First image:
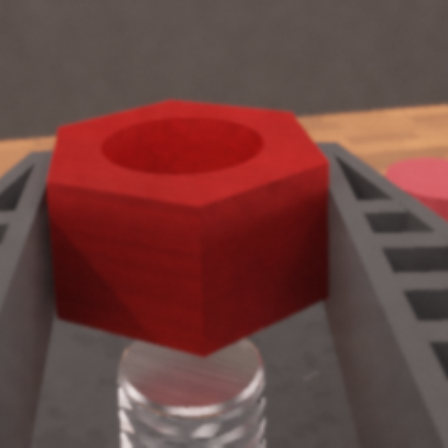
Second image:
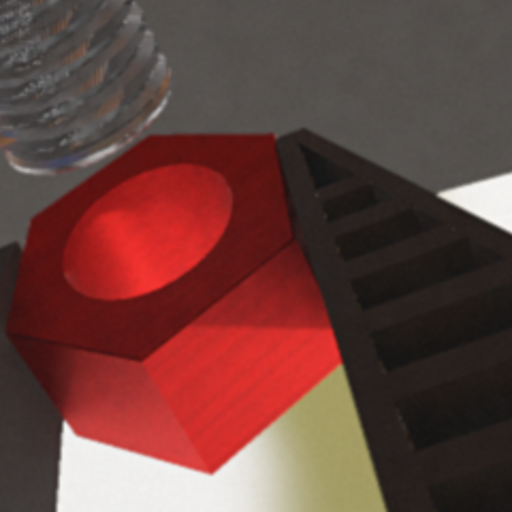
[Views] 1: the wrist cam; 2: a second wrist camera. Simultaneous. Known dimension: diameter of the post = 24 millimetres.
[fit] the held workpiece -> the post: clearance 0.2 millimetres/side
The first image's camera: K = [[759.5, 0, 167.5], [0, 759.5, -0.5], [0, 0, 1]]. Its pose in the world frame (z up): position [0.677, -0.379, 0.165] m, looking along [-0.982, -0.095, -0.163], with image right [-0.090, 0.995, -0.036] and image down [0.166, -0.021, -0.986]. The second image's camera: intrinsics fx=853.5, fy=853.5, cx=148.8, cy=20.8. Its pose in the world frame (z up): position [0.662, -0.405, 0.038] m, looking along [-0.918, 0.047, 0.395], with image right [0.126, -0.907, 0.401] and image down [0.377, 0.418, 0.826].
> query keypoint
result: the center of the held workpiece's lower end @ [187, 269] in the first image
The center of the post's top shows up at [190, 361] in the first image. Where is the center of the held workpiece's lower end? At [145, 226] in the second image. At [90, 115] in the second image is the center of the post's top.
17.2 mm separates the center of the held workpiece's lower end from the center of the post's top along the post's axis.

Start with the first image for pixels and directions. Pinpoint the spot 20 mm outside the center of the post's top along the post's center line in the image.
[186, 245]
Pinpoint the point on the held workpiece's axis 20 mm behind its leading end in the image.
[182, 145]
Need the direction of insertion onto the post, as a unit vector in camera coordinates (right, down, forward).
[0.04, 0.99, 0.16]
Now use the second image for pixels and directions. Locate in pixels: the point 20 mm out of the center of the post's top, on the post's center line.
[153, 231]
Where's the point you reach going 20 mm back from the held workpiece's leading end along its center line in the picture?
[203, 329]
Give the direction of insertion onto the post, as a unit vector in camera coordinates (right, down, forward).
[-0.40, -0.83, -0.39]
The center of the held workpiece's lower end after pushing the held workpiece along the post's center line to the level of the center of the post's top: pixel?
[90, 125]
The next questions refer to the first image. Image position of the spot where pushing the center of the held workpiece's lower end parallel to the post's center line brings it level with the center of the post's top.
[191, 370]
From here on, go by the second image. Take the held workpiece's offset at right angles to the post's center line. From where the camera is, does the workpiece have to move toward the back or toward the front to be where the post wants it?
back
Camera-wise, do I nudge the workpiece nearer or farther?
farther
